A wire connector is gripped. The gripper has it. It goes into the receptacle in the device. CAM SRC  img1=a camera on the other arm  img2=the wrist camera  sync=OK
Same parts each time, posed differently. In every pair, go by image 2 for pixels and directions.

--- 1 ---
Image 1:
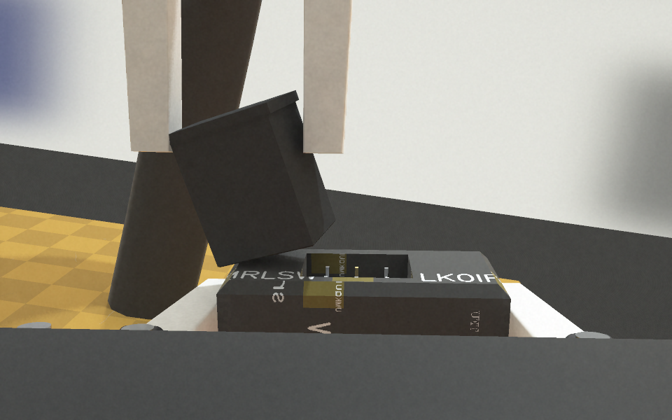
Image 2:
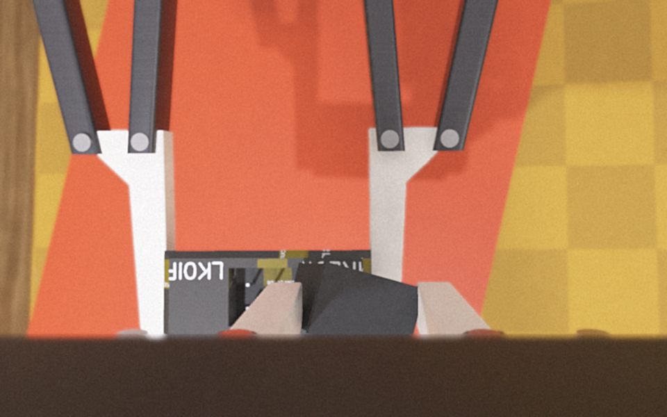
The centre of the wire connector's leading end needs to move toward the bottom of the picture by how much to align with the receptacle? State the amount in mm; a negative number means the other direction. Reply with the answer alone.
-0.9
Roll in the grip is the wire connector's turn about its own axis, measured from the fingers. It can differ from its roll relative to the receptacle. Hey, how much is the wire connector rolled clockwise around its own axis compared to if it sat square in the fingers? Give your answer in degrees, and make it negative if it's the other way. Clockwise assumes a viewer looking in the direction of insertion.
15
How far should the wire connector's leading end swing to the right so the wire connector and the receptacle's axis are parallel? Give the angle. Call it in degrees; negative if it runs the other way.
18
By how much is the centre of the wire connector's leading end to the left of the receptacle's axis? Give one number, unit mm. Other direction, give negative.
-15.7
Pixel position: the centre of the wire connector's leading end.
(331, 301)
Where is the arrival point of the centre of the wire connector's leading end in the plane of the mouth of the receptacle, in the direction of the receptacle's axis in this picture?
(331, 300)
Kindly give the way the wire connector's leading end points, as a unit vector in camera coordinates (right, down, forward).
[-0.28, 0.07, 0.96]

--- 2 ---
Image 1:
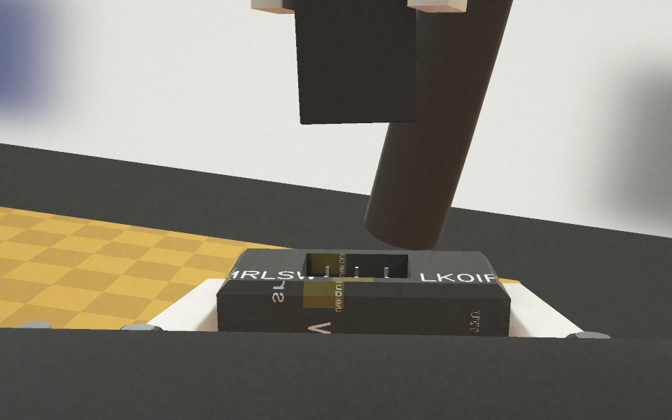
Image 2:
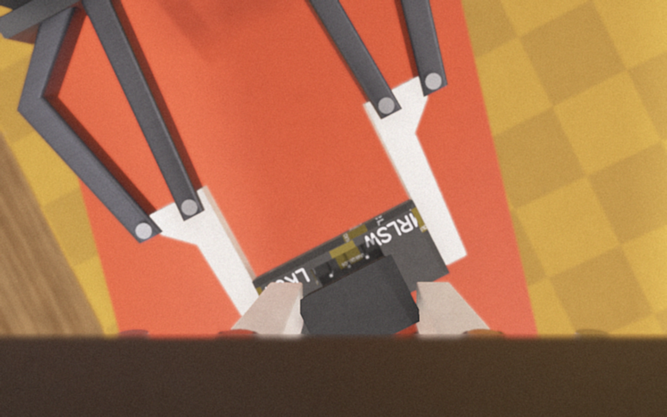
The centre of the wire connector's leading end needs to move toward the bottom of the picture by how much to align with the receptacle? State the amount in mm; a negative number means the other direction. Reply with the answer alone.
-2.1
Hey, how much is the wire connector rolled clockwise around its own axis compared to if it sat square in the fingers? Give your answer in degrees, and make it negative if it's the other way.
-26
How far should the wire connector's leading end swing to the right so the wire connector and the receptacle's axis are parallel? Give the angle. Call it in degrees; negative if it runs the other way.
-1
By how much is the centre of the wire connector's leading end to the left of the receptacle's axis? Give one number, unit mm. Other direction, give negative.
-1.0
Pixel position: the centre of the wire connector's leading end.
(359, 300)
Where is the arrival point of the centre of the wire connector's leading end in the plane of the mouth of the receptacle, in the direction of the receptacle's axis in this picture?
(357, 283)
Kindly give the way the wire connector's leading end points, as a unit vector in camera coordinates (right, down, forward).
[0.04, 0.06, 1.00]
